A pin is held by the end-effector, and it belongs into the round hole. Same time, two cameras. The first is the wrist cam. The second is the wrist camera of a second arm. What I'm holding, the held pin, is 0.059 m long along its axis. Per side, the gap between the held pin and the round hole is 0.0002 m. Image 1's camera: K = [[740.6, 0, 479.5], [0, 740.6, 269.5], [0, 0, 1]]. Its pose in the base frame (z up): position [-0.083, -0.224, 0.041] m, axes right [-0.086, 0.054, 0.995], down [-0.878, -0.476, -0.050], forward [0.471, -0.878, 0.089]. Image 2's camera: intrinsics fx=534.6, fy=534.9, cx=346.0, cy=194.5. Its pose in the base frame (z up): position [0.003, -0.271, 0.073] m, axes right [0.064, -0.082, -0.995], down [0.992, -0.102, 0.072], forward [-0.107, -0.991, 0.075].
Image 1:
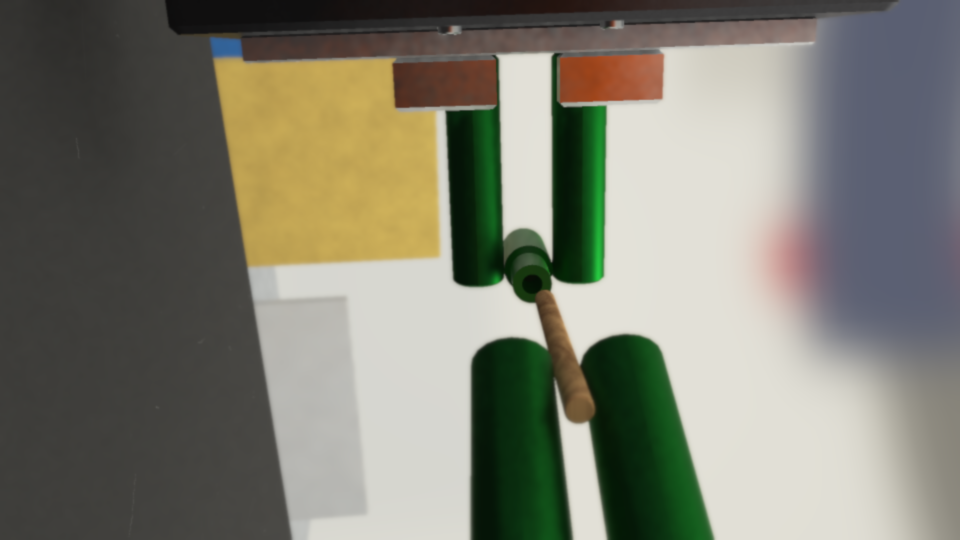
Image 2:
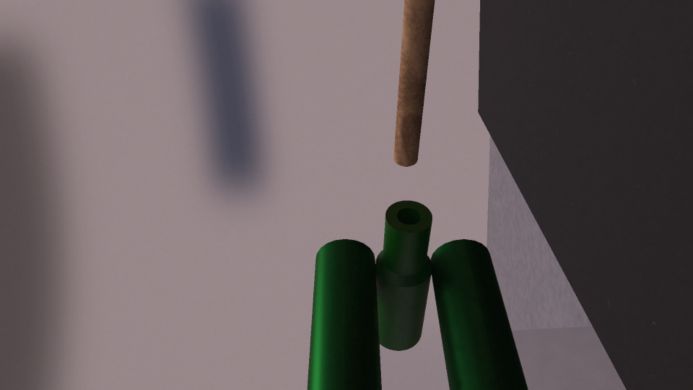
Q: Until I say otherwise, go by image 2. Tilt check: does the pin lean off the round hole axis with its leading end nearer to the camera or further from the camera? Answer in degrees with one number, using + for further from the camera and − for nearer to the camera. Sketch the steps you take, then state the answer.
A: Leading end at (405, 160)
20 mm back along its center line: (414, 62)
If it were straight, that would be at (414, 61)
The difference has a component of 0.4 px nearer to the camera
At about 3.01 px/mm, that's 0.4 / 3.01 = 0.1 mm
Its tail end leans asin(0.1 / 20) = 0° that way
Final answer: 0

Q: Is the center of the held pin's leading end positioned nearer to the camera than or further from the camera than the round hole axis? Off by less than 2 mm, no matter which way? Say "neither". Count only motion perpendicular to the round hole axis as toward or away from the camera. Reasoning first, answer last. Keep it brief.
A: Image 2: leading end at (405, 160), round hole at (408, 216)
Image 1: leading end at (544, 299), round hole at (532, 284)
Let g be the gap along the axis, d the offset away from image 2's camera, and s the offset to the right in image 2
s ≈ -1.7 mm
In image 2 it looks 10.2 mm out along the axis: 0.72 g + 0.69 d + 0.01 s = 10.2
In image 1 it looks 3.9 mm out along the axis: 0.26 g + 0.9 d - 0.35 s = 3.9
Solving: g = 14.8 mm, d = -0.6 mm
Final answer: neither

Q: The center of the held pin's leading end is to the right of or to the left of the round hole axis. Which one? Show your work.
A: Leading end at (405, 160), round hole at (408, 216)
Gap along the axis ≈ 14.9 mm
Pushed straight in, it lands at (400, 217)
Its miss has a component of 8.5 px to the left
Scale that way ≈ 4.93 px/mm
Offset = 8.5 / 4.93 = 1.7 mm
Final answer: left

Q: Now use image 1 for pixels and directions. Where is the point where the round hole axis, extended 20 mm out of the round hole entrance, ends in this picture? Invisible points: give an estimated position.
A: (538, 308)

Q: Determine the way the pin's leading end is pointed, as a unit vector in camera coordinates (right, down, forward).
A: [0.00, -0.23, 0.97]

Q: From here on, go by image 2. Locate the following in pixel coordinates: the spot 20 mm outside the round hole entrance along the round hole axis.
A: (417, 136)

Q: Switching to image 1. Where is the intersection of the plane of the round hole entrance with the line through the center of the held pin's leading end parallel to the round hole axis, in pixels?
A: (539, 282)
